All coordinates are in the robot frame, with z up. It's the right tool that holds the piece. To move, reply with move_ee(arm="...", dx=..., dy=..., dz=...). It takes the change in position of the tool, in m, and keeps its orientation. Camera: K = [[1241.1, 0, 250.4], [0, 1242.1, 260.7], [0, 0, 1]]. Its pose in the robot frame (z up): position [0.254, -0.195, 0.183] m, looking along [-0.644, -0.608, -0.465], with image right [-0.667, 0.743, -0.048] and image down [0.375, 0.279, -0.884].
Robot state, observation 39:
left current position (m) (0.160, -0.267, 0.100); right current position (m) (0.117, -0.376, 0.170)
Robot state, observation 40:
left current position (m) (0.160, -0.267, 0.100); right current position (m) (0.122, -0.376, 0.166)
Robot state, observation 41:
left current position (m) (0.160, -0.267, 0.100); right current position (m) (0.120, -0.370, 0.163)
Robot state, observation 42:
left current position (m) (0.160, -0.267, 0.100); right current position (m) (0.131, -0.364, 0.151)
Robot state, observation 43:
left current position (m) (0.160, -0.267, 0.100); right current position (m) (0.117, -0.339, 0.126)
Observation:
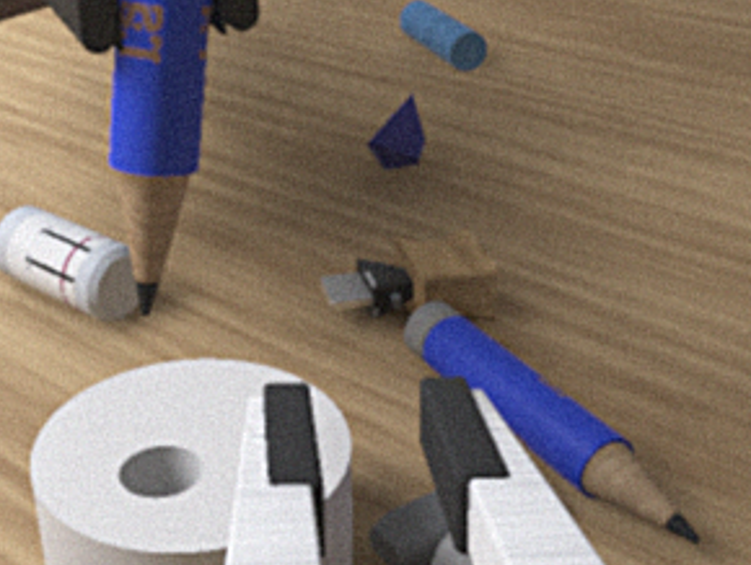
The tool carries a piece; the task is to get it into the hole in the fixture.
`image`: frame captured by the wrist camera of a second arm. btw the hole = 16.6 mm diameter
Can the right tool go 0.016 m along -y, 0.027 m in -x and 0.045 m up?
move_ee(arm="right", dx=-0.027, dy=-0.016, dz=0.045)
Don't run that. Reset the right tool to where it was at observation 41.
move_ee(arm="right", dx=0.003, dy=-0.031, dz=0.037)
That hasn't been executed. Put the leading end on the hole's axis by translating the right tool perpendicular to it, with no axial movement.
move_ee(arm="right", dx=-0.002, dy=-0.002, dz=0.000)
